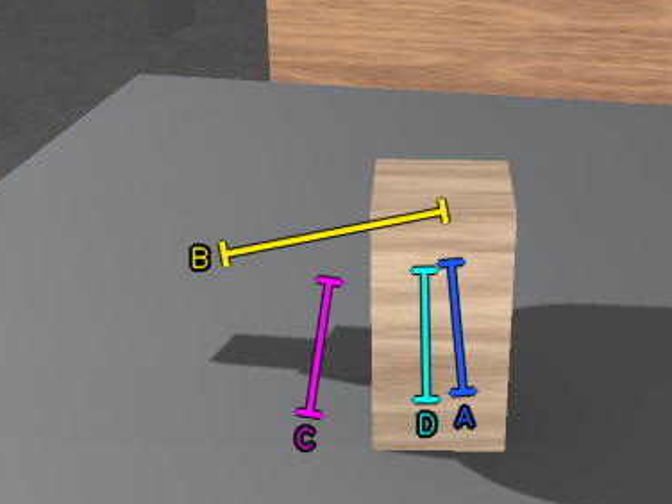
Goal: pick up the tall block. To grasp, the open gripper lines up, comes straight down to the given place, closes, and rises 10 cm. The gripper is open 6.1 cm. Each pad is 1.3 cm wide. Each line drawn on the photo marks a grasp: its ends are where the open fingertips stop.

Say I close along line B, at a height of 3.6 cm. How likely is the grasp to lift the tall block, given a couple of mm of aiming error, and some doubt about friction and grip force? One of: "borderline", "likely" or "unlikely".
unlikely
